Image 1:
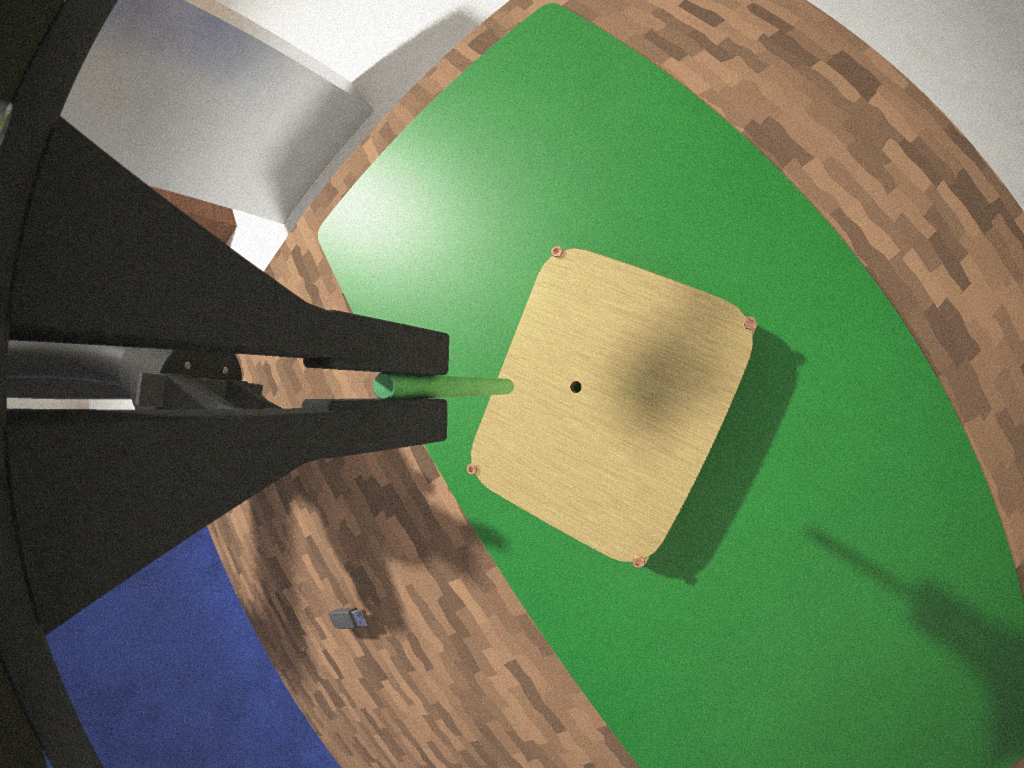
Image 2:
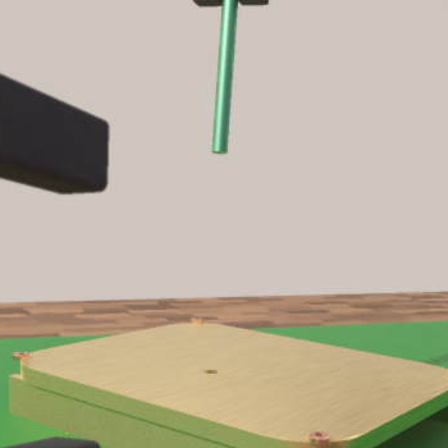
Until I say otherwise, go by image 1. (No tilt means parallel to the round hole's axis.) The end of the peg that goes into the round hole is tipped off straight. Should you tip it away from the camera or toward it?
toward
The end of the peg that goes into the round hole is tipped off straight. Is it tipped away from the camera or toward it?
away
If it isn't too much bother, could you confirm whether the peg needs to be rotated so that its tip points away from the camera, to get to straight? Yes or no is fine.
No
